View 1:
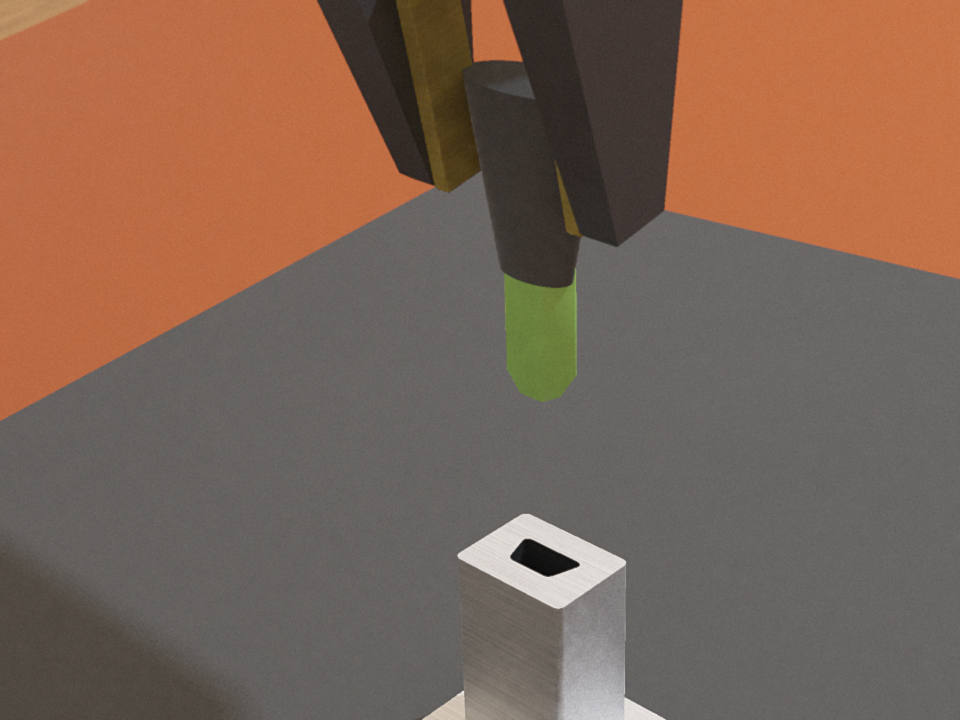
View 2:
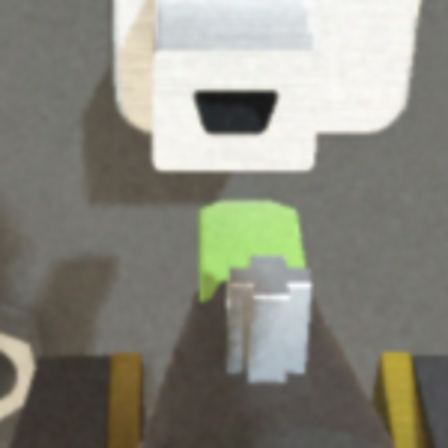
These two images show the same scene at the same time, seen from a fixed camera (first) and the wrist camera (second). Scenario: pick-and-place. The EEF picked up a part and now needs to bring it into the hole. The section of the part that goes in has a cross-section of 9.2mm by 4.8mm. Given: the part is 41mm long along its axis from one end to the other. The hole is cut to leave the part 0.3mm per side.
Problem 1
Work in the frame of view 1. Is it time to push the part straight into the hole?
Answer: Yes. It's lined up and straight, so guide it straight in.
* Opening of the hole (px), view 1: [541, 559]
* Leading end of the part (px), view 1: [538, 393]
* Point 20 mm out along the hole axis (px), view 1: [538, 428]
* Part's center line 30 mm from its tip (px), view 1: [534, 169]
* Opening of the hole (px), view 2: [235, 112]
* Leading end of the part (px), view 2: [244, 215]
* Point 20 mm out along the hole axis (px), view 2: [242, 192]
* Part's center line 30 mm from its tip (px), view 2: [261, 395]
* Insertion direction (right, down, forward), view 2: [0.00, -0.63, 0.77]
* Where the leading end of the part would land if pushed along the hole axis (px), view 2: [235, 112]
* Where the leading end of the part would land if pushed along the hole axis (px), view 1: [541, 559]
